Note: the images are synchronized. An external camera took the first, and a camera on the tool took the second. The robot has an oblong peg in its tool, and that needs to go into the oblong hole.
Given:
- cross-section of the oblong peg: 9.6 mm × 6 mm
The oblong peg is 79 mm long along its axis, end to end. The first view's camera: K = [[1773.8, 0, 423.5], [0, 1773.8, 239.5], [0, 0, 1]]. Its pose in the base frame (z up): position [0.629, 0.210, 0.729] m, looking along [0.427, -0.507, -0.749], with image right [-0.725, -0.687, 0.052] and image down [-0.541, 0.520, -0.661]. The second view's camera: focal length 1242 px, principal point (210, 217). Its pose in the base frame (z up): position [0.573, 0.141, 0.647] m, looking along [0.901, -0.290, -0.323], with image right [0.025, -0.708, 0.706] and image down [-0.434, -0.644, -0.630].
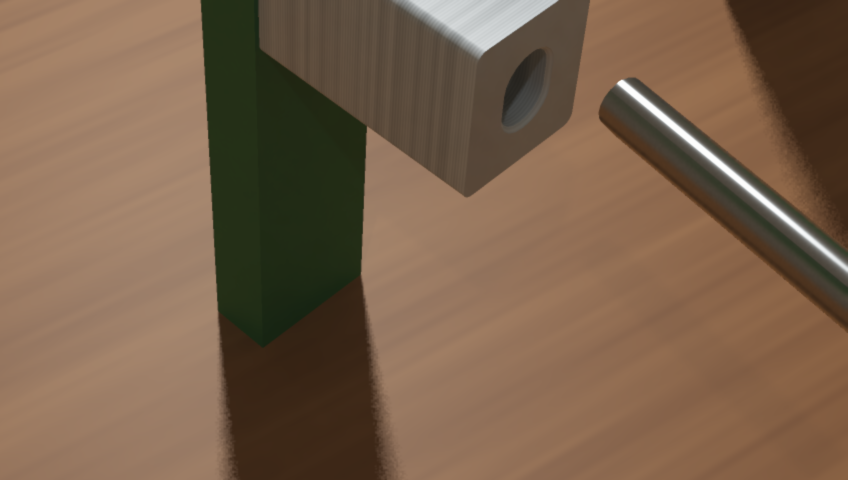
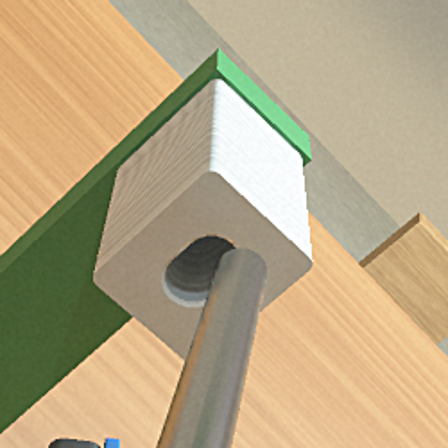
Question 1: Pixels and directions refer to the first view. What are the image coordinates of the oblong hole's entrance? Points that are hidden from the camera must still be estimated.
(527, 90)
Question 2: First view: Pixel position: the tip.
(626, 107)
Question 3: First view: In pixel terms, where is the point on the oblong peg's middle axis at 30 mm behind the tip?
(825, 273)
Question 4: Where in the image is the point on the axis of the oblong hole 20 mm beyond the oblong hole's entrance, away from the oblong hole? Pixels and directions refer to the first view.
(664, 182)
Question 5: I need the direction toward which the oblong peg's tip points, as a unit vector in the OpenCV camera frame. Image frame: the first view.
[-0.59, -0.58, 0.56]
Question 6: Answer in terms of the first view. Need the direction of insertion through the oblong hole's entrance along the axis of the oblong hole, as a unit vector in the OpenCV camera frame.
[-0.72, -0.54, 0.43]
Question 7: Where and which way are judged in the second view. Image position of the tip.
(239, 286)
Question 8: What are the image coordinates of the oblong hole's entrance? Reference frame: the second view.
(202, 271)
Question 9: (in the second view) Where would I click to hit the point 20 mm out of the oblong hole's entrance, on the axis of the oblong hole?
(196, 352)
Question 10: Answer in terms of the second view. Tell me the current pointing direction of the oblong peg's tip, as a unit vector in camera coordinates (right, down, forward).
[0.11, -0.27, 0.96]
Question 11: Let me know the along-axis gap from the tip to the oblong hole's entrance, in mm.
14 mm
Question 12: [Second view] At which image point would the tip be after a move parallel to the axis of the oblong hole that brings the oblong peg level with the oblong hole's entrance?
(239, 234)
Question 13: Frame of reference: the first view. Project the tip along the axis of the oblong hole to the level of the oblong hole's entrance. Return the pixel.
(531, 45)
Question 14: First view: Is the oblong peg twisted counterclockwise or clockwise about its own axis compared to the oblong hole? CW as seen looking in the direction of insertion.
Counterclockwise
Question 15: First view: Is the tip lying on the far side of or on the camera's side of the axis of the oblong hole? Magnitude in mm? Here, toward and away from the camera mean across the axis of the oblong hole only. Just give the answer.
Camera's side, 6 mm
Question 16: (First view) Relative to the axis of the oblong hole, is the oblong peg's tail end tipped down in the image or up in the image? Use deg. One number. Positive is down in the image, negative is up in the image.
+5
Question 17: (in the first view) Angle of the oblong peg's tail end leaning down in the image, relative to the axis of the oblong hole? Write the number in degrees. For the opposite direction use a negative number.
+5
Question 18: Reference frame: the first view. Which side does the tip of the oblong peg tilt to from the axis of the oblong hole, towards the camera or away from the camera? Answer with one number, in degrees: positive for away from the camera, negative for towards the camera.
+9
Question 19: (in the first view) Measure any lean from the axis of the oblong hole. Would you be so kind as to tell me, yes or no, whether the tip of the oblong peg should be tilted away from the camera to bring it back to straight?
No
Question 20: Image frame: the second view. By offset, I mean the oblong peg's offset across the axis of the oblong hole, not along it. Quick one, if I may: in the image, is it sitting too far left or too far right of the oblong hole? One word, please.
right
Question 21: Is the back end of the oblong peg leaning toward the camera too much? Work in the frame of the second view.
Yes
